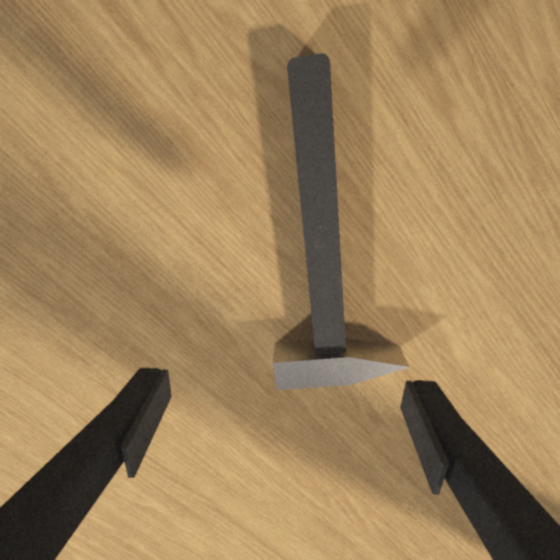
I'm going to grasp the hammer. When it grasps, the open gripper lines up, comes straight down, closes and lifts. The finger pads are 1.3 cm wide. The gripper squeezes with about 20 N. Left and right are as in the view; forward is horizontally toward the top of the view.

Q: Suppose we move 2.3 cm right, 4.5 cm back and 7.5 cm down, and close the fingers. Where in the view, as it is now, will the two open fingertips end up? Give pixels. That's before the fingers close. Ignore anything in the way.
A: (256, 358) and (394, 365)

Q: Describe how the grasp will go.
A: A finger hits the hammer on the way in.
